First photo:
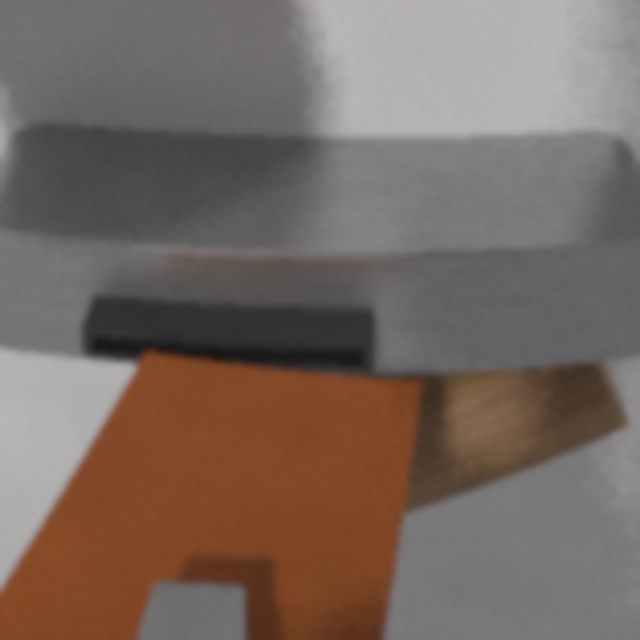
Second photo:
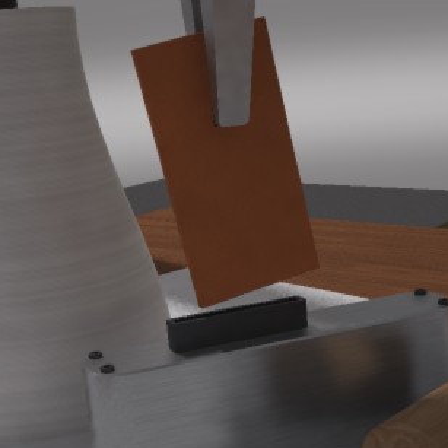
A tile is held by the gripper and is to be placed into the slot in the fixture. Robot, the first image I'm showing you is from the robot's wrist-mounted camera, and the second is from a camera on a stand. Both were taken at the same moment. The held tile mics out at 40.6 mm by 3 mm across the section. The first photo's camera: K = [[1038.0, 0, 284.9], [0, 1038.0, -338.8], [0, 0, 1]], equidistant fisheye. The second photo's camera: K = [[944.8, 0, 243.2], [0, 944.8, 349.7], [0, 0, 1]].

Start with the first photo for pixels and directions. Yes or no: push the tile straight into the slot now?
No. Swing the tile's back end 9° right and 2° farther from the camera, pivoting on its tip. Move the tile 8.2 mm left and 0.9 mm farther from the camera. Then push it straight in.
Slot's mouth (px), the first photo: (227, 354)
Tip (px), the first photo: (280, 377)
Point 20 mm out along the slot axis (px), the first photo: (214, 439)
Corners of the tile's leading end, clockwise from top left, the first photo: (145, 351), (421, 380), (420, 396), (146, 366)
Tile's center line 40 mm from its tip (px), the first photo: (212, 561)
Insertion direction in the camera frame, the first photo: [0.04, 0.00, 1.00]
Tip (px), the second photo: (260, 287)
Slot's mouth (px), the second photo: (237, 309)
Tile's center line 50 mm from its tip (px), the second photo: (221, 125)
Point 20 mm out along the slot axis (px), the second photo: (232, 245)
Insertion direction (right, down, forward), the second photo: [0.08, 0.95, 0.32]
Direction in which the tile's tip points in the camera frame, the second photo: [0.23, 0.92, 0.32]
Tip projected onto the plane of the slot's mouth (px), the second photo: (261, 304)
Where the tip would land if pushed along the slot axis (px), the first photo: (282, 355)

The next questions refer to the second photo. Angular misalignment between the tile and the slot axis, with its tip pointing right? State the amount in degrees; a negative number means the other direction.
9

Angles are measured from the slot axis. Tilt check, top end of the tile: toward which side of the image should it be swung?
Right
